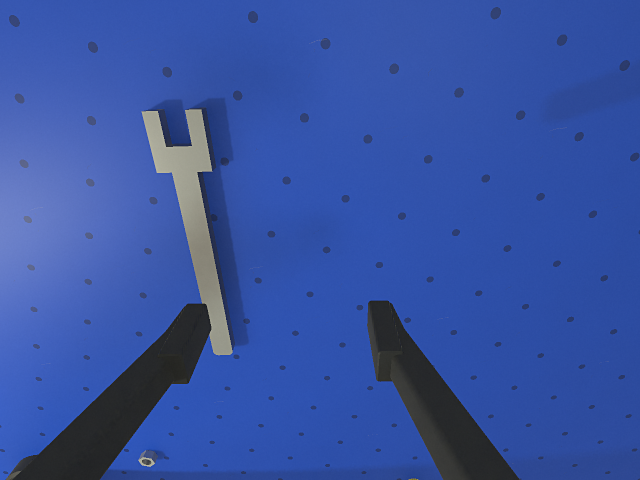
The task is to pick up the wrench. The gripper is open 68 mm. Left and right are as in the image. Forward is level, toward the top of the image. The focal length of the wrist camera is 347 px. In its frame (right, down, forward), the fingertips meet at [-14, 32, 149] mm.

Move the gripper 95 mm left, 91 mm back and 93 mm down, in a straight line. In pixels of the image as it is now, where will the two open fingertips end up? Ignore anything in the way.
[140, 330] and [226, 328]

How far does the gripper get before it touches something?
All the way

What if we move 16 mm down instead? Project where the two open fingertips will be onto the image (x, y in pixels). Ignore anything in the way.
[219, 293] and [363, 291]

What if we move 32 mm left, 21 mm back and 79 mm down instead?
[200, 264] and [303, 262]

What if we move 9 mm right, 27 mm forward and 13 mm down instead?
[230, 247] and [388, 244]

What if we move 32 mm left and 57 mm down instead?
[182, 252] and [299, 250]
